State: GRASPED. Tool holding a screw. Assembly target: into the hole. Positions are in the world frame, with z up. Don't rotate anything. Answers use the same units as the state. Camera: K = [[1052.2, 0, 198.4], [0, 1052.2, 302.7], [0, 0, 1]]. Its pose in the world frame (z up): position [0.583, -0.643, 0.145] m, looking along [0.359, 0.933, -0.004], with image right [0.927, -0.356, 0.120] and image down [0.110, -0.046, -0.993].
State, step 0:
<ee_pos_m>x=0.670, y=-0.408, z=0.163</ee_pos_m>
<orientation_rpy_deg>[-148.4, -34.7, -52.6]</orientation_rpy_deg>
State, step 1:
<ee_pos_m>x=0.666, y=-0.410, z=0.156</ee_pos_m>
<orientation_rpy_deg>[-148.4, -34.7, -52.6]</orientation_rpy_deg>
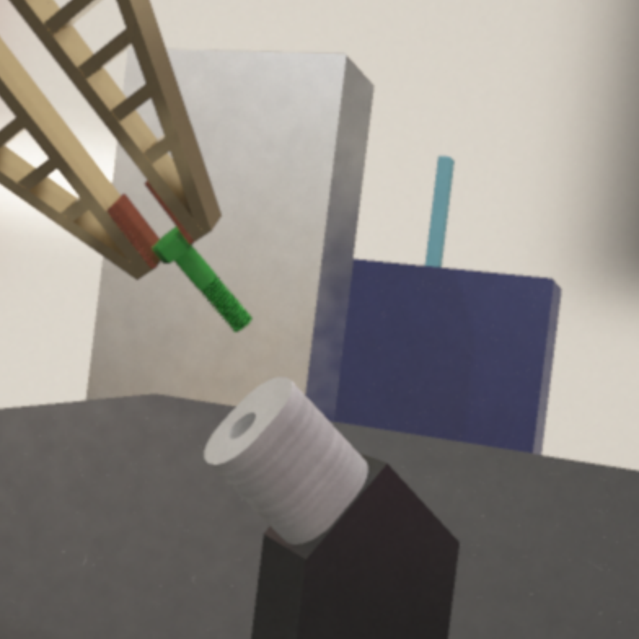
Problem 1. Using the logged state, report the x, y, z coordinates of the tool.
x=0.666, y=-0.410, z=0.156
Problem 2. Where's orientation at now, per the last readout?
[-148.4, -34.7, -52.6]
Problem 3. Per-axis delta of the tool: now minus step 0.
x=-0.004, y=-0.002, z=-0.007
